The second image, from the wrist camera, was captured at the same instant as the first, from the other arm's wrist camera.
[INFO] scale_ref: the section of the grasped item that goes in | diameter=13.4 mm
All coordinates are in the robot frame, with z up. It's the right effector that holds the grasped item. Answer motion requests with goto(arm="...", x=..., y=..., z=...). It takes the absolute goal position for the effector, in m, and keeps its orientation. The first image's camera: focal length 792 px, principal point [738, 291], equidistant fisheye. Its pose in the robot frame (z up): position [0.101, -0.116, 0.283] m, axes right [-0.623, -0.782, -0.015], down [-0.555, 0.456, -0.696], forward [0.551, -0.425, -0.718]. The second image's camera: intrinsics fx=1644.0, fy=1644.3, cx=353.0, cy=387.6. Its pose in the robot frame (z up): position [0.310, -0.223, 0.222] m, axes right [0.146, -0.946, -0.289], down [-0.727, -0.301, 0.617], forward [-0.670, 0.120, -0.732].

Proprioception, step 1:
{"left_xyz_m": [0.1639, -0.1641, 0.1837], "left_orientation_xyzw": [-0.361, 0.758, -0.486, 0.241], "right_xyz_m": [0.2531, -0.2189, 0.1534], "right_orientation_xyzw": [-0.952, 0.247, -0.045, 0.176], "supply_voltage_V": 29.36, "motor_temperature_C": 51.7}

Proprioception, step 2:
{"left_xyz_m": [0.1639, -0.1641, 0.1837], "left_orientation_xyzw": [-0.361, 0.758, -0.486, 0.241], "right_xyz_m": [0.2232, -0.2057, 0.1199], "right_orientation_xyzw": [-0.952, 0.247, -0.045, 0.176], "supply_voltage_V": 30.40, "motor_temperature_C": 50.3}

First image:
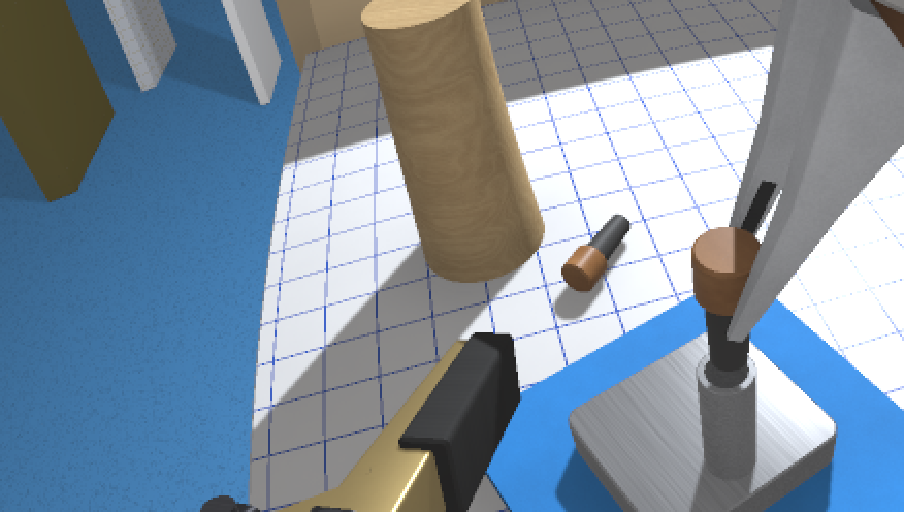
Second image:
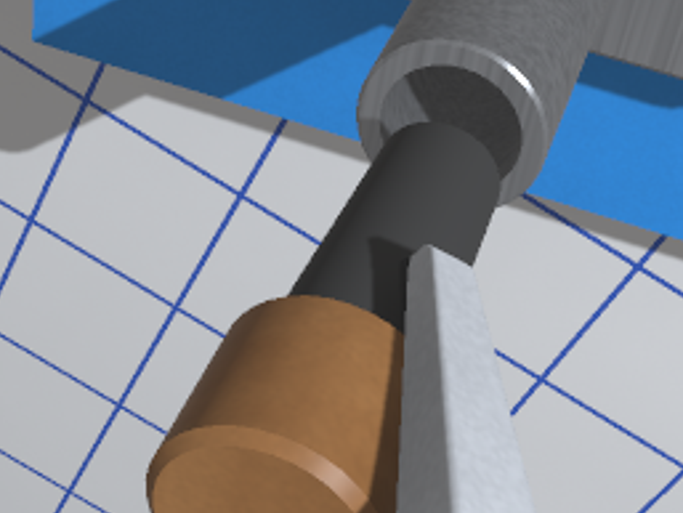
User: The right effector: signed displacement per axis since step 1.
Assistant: [-0.0299, 0.0132, -0.0335]

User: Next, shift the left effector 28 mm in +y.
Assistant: goto(arm="left", x=0.1639, y=-0.1361, z=0.1837)
